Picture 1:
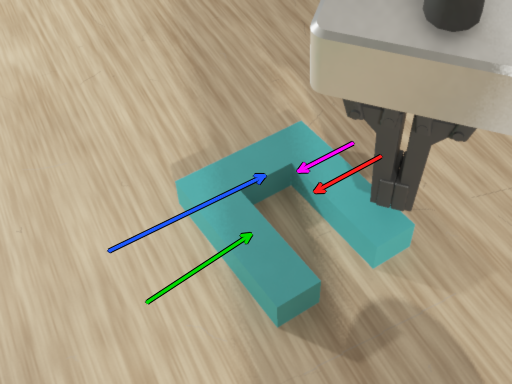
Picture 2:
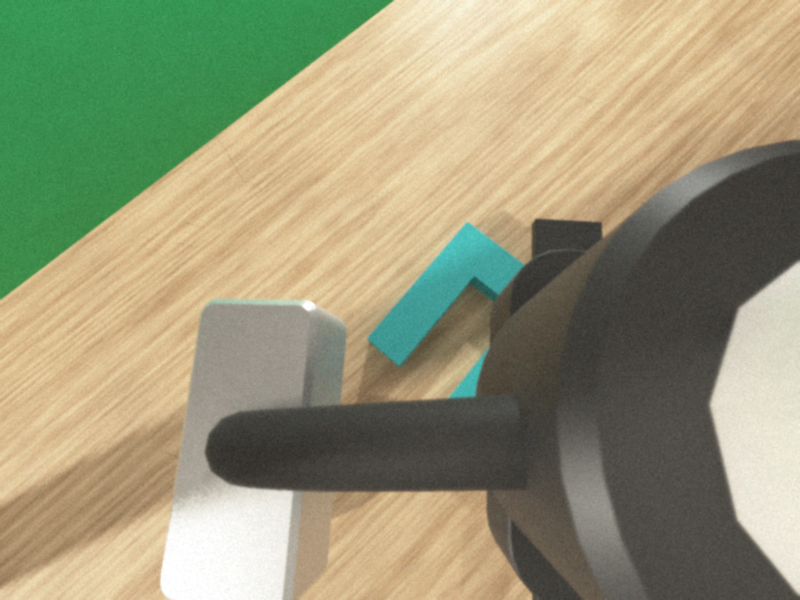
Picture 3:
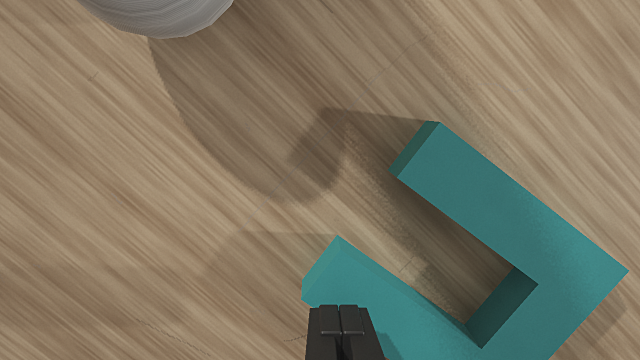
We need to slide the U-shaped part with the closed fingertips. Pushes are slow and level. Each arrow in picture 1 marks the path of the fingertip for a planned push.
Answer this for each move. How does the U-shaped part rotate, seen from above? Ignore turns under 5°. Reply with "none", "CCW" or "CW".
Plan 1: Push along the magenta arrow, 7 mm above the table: CCW
